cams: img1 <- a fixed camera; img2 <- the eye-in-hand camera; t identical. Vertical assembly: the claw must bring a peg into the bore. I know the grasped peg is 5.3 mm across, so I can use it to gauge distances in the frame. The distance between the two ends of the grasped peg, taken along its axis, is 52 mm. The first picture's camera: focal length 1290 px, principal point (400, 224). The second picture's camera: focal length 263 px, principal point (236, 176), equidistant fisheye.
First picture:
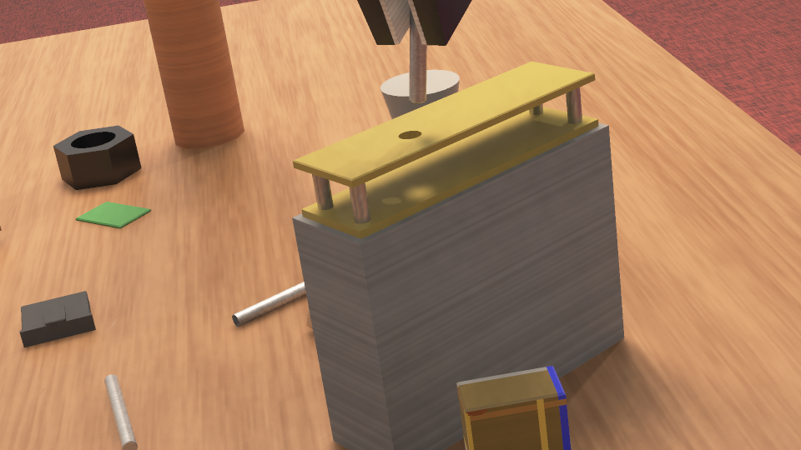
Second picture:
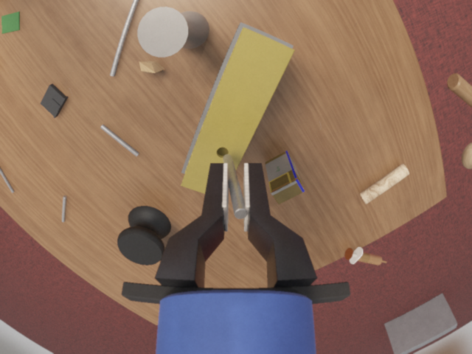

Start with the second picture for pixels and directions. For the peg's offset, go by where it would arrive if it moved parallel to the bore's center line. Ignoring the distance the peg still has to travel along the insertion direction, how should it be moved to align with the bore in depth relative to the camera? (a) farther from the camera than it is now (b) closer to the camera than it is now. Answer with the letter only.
a

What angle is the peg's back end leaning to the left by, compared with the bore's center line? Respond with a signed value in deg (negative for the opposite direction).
-7.3

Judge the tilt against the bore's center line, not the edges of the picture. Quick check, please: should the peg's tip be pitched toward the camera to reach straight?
Yes
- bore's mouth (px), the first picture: (410, 134)
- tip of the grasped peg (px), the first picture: (417, 100)
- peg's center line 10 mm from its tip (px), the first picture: (418, 69)
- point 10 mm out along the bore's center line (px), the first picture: (405, 104)
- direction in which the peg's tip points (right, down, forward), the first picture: [0.00, 0.91, 0.42]
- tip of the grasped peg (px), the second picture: (227, 158)
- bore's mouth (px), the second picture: (222, 152)
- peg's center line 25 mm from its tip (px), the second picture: (232, 180)
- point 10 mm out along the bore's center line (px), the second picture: (221, 160)
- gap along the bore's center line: 11 mm
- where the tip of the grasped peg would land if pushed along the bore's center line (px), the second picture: (228, 149)
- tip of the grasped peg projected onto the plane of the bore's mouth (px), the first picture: (422, 133)

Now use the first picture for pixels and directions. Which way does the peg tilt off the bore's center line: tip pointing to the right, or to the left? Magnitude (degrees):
left, 7.9°

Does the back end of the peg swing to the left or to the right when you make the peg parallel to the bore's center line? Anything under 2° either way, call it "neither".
left

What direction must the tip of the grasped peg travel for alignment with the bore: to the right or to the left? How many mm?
left, 4 mm

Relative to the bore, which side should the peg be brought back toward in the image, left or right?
Left
